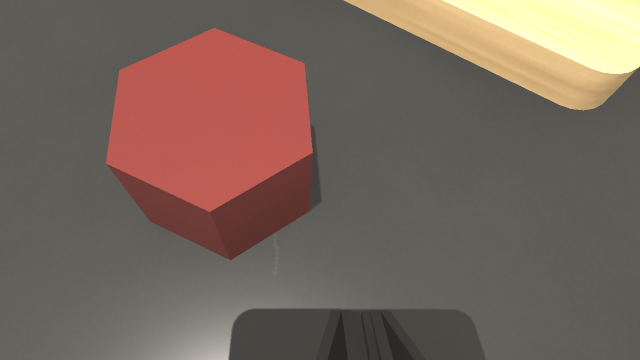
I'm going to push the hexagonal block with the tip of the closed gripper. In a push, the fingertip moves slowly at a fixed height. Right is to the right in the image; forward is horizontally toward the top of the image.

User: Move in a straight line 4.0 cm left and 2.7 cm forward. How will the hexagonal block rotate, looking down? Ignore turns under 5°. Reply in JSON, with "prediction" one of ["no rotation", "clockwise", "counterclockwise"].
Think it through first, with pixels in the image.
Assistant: The push goes from [358, 339] to [145, 188].
In the image, it goes mostly left.
The center of mass is at [222, 146].
The push's line passes below the center of mass.
Pushing left, below the center of mass, turns it clockwise.
Answer: {"prediction": "clockwise"}
